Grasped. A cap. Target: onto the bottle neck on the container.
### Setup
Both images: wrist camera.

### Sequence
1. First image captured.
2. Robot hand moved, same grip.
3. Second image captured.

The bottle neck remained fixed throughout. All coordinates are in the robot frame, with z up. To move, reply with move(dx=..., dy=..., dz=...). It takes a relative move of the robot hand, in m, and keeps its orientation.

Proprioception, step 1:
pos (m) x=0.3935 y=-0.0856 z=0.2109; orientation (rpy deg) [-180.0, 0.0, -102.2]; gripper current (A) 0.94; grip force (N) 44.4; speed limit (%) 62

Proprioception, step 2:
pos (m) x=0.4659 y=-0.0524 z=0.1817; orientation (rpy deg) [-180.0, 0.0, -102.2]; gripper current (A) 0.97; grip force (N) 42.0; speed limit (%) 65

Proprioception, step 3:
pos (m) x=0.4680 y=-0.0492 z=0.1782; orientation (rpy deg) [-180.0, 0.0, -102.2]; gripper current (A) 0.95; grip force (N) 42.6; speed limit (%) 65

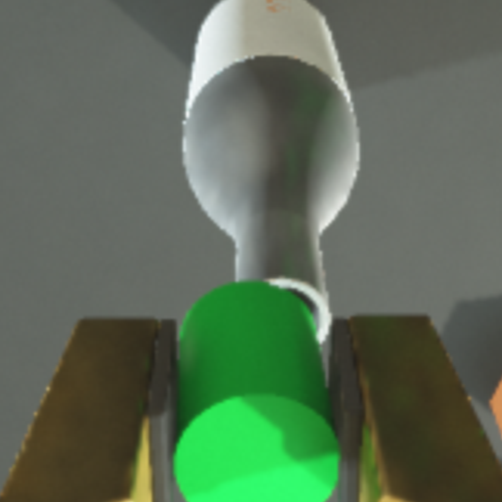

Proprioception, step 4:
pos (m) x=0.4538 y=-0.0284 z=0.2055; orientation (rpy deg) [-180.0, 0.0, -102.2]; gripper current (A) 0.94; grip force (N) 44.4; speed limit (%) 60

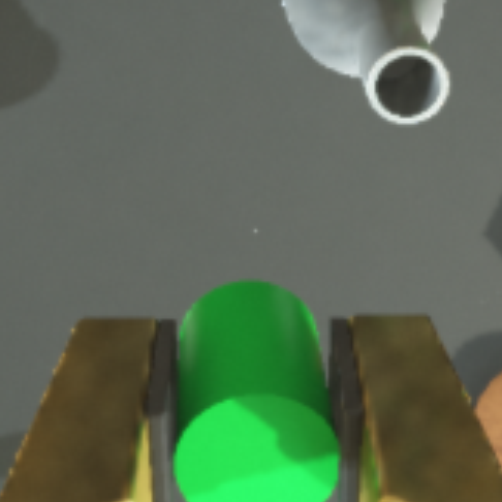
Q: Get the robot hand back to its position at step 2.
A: move(dx=0.0121, dy=-0.0240, dz=-0.0238)

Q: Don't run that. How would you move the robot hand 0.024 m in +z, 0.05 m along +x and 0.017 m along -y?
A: move(dx=0.0500, dy=-0.0170, dz=0.0240)

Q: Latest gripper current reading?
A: 0.94 A
